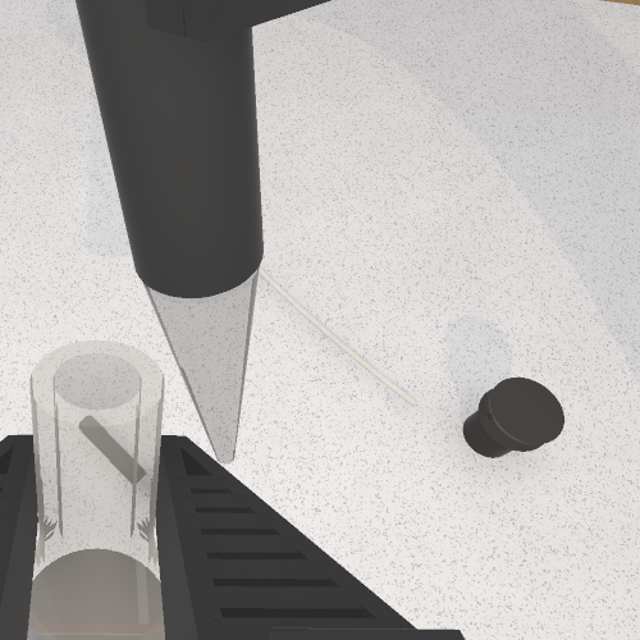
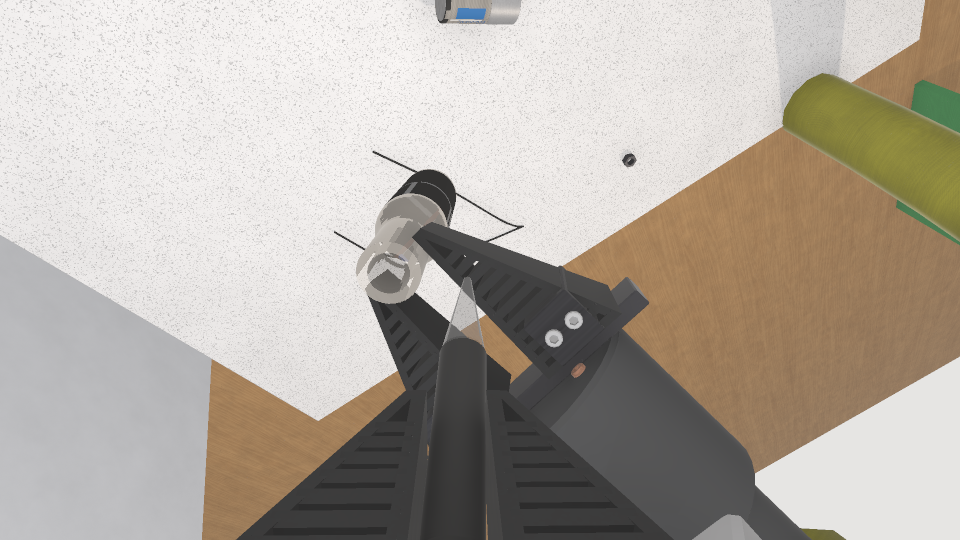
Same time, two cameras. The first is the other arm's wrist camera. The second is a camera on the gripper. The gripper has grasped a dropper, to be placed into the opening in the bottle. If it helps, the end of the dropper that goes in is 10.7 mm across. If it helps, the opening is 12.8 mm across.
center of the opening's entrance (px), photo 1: (97, 379)
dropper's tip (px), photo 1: (225, 456)
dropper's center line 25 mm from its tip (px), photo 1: (205, 308)
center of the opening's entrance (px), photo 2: (388, 273)
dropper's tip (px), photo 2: (467, 279)
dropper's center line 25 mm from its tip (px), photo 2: (464, 336)
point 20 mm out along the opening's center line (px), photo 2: (375, 297)
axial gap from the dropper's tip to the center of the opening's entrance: 3.0 mm
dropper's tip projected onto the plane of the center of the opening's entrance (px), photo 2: (467, 276)
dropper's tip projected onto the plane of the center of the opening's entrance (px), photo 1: (223, 474)

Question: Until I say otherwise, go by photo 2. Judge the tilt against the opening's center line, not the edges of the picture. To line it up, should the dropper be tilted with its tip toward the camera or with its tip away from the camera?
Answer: Tilt it 15° with its tip away from the camera.

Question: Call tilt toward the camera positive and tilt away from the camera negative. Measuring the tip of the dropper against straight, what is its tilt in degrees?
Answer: +15°

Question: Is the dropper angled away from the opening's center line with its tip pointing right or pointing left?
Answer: left

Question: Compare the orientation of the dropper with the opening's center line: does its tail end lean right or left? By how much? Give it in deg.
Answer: 4° right

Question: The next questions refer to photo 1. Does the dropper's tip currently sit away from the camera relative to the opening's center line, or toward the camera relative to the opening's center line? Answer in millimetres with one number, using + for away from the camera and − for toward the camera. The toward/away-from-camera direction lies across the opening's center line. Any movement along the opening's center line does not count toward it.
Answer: -15.9
